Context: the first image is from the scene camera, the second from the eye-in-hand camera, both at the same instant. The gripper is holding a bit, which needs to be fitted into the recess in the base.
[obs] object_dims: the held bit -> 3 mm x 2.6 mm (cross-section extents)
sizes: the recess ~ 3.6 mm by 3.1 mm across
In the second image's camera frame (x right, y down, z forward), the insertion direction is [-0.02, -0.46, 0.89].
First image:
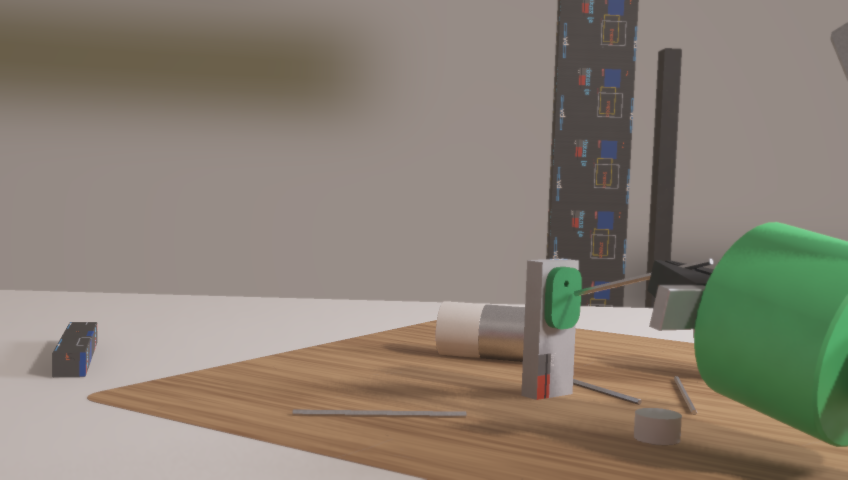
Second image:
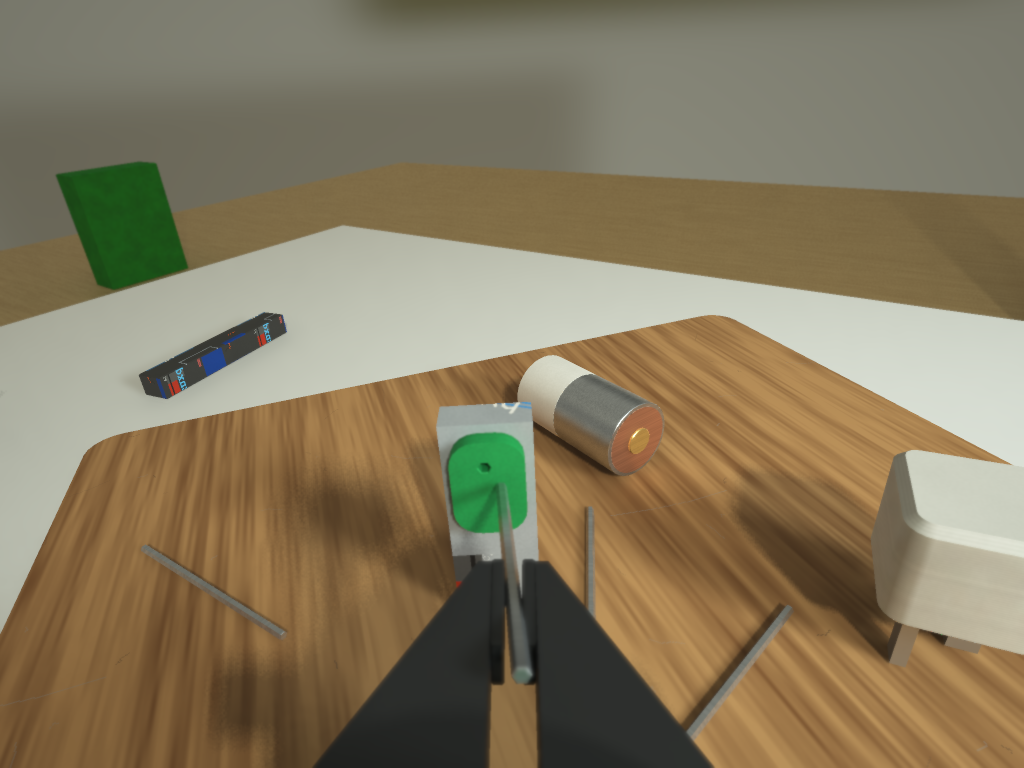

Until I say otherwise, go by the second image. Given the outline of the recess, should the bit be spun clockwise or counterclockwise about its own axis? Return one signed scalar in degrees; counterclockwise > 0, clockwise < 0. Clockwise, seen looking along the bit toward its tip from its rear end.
+3

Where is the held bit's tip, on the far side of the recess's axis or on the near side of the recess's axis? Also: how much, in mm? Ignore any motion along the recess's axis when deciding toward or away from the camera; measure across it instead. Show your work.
The second image: tip at (501, 486), recess at (484, 468)
The first image: tip at (575, 293), recess at (566, 284)
Let g be the gap along the axis, d the offset away from the second image's camera, and s the offset to the right in the second image
s ≈ 4.7 mm
In the second image it looks 4.9 mm out along the axis: 0.58 g + 0.81 d - 0.02 s = 4.9
In the first image it looks 4.2 mm across the axis (down is positive): 1.0 d - 0.07 s = 4.2
Solving: g = 2.3 mm, d = 4.5 mm
So: far side, 4.5 mm

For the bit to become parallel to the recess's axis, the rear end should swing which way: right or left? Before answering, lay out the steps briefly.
Tip at (501, 486)
50 mm back along its center line: (511, 576)
If it were straight, that would be at (502, 639)
The difference has a component of 7.2 px right
At about 5.05 px/mm, that's 7.2 / 5.05 = 1.4 mm
Its rear end leans asin(1.4 / 50) = 2° that way, so its tip points left
So: left

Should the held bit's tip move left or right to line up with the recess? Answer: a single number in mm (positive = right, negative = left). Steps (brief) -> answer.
Tip at (501, 486), recess at (484, 468)
Gap along the axis ≈ 2.3 mm
Pushed straight in, it lands at (501, 481)
Its miss has a component of 17.2 px right
Scale that way ≈ 3.63 px/mm
Offset = 17.2 / 3.63 = 4.7 mm
So: -4.7

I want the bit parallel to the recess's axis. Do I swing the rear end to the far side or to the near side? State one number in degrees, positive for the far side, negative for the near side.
+17

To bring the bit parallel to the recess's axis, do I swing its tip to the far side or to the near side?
near side
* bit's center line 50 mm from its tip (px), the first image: (656, 274)
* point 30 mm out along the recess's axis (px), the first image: (612, 291)
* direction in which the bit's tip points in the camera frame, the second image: [-0.06, -0.18, 0.98]
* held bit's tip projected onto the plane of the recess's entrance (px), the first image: (571, 293)

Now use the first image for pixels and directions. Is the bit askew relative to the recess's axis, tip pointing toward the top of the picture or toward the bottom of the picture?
down

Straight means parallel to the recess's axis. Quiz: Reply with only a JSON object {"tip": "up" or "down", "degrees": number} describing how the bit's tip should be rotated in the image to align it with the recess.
{"tip": "up", "degrees": 17}
